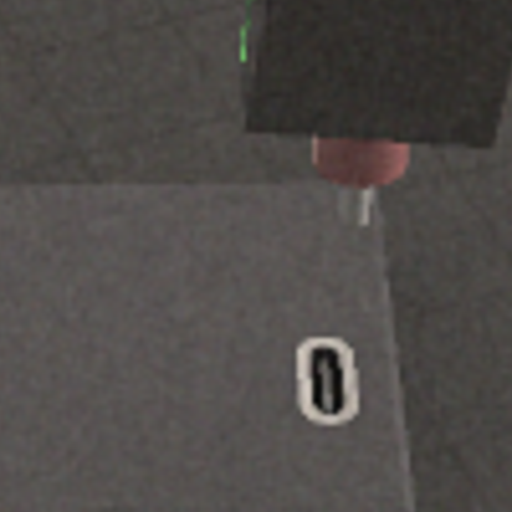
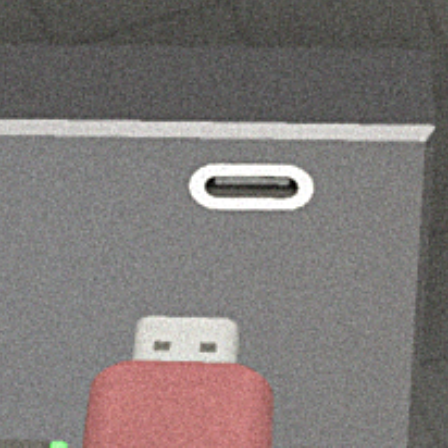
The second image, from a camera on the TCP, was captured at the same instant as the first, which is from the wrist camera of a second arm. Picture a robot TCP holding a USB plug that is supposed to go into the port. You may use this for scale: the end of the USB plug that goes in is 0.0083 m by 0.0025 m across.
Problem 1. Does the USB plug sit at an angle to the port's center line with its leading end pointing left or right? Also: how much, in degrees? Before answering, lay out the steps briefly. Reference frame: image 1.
Leading end at (351, 196)
10 mm back along its center line: (358, 109)
If it were straight, that would be at (358, 109)
The difference has a component of 0.0 px left
At about 11.9 px/mm, that's 0.0 / 11.9 = 0.0 mm
Its rear end leans asin(0.0 / 10) = 0° that way
Answer: 0°
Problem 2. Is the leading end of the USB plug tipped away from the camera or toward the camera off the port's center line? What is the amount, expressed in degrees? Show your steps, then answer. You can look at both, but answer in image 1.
Leading end at (351, 196)
10 mm back along its center line: (358, 109)
If it were straight, that would be at (358, 109)
The difference has a component of 0.0 px away from the camera
At about 7.65 px/mm, that's 0.0 / 7.65 = 0.0 mm
Its rear end leans asin(0.0 / 10) = 0° that way
Answer: 0°
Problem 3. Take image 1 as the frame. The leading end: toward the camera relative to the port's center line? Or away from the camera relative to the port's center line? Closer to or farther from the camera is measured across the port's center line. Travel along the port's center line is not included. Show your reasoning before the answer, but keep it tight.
Image 1: leading end at (351, 196), port at (327, 380)
Image 2: leading end at (187, 326), port at (251, 186)
Let g be the gap along the axis, d the offset away from image 1's camera, and s the offset to the right in image 1
s ≈ 1.0 mm
In image 1 it looks 16.1 mm out along the axis: 0.7 g + 0.71 d = 16.1
In image 2 it looks -4.6 mm across the axis (right is positive): -1.0 d + 0.08 s = -4.6
Solving: g = 18.3 mm, d = 4.7 mm
Answer: away
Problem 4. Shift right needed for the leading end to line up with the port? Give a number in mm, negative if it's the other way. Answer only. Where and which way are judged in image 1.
-1.0
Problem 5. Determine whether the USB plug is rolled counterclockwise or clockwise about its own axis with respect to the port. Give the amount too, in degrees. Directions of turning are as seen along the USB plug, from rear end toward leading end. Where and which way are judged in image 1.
1° clockwise
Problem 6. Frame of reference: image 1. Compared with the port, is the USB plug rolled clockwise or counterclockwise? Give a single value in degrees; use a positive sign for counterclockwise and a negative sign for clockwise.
-1
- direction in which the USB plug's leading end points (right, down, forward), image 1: [0.05, 0.73, 0.68]
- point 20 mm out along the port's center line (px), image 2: (243, 358)
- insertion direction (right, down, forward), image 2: [0.01, -0.51, 0.86]
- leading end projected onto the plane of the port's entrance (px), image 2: (200, 172)
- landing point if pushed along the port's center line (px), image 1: (341, 344)
